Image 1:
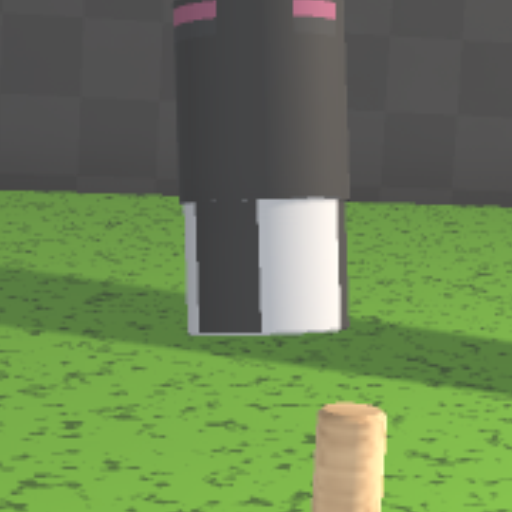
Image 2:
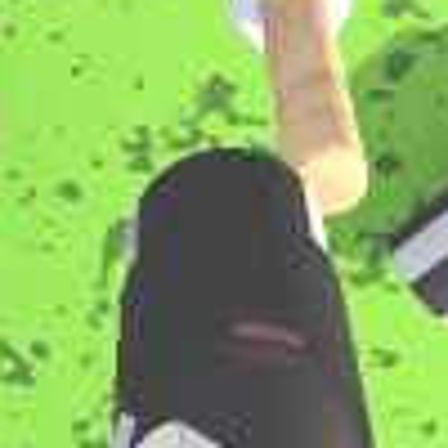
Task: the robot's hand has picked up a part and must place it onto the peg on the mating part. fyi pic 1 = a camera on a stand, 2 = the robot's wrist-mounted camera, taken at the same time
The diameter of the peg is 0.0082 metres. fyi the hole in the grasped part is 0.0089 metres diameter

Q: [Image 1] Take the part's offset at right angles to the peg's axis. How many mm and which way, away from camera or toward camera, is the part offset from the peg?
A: 3.5 mm toward the camera.
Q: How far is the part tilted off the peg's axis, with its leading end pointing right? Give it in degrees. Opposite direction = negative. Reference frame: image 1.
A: 5.2
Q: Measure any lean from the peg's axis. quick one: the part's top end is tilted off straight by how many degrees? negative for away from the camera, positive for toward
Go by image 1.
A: -8.2°
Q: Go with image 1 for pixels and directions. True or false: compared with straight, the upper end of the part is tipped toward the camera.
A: False
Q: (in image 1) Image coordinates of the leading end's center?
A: (269,332)
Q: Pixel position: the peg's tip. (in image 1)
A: (352,409)
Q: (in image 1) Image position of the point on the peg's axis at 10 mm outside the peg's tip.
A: (357,325)
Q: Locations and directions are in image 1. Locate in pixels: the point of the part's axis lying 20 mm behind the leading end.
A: (263,156)
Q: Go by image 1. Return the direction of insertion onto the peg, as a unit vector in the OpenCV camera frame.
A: [-0.06, 0.99, 0.14]
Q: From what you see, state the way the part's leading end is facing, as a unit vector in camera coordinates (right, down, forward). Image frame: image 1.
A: [0.03, 1.00, 0.00]
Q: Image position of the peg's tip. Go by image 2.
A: (327,185)
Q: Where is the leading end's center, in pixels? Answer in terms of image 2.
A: (226,237)
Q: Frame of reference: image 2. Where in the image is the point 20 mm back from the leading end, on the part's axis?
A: (233,340)
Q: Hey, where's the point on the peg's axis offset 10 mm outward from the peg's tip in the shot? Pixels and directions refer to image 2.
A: (339,243)
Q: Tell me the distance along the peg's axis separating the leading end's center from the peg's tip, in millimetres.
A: 9.3
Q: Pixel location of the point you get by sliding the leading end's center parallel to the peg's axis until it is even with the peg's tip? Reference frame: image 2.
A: (221,183)
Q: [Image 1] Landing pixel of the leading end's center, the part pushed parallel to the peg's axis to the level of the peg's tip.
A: (264,411)
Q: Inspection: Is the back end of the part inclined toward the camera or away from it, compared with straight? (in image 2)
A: The back end is inclined 9.7° toward the camera.
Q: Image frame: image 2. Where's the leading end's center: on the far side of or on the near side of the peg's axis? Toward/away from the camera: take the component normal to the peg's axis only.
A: Near side
